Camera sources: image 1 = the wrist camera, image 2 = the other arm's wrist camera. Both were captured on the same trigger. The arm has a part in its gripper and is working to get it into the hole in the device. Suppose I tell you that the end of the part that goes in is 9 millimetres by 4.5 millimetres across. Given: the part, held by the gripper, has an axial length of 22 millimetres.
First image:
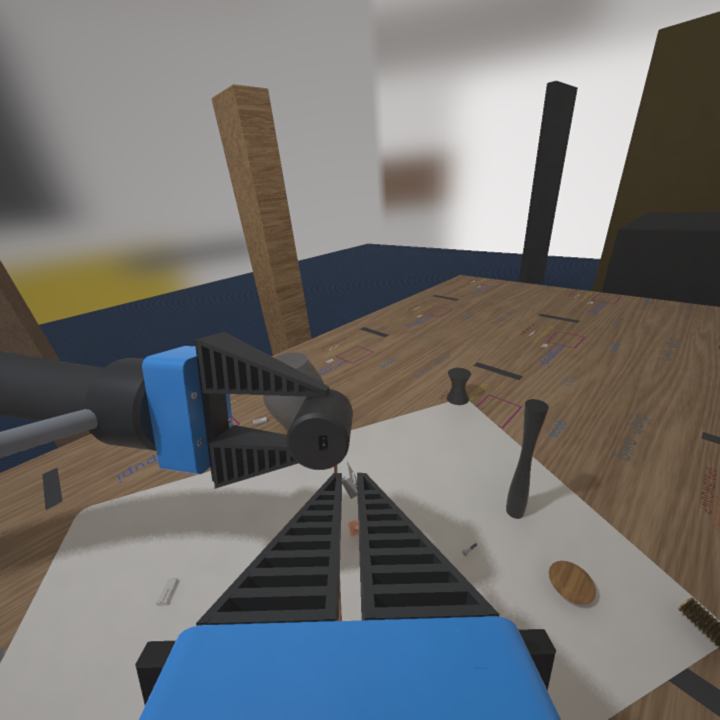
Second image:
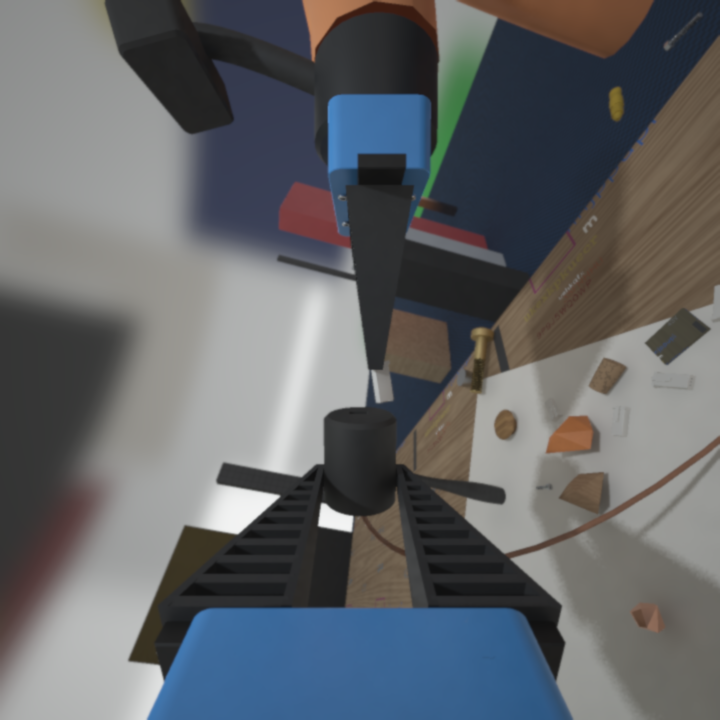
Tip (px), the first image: (347, 469)
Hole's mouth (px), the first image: (323, 443)
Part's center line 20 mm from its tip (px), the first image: (350, 486)
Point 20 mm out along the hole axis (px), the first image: (317, 462)
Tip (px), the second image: (385, 401)
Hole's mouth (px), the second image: (358, 412)
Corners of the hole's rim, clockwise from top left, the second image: (349, 411), (368, 411), (368, 414), (348, 414)
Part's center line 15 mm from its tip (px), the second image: (380, 374)
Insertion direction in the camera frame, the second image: [0.00, 1.00, 0.10]
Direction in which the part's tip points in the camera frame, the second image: [0.15, 0.99, -0.05]
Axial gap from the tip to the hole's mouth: 2.7 mm
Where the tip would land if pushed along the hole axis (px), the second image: (384, 406)
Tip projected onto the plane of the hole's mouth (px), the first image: (347, 466)
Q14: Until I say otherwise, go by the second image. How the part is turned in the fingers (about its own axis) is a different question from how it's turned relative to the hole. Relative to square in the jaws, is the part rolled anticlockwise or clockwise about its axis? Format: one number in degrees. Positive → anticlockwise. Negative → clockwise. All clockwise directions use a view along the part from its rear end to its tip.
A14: 28
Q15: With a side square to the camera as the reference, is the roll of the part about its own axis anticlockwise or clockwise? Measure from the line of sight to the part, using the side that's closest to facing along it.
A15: Anticlockwise
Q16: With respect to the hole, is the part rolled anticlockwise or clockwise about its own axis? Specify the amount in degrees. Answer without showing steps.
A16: Anticlockwise, 28°
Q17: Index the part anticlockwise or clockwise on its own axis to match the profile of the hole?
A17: Clockwise
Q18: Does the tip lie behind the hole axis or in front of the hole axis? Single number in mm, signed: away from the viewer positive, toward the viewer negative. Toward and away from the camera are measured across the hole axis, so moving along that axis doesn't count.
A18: 14.3
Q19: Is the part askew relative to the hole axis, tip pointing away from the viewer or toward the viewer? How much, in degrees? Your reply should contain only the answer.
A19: Toward, 8°
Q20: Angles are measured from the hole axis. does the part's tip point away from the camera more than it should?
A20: no
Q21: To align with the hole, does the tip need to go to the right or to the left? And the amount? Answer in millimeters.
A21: Left, 13.9 mm
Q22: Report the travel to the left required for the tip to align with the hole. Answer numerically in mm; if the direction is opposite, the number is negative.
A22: 13.9
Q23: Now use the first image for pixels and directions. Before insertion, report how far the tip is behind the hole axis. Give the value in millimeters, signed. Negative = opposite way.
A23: 11.7
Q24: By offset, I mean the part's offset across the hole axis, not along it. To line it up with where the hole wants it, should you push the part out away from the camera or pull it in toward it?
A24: Pull in
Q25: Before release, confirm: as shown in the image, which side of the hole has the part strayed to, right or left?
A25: Right
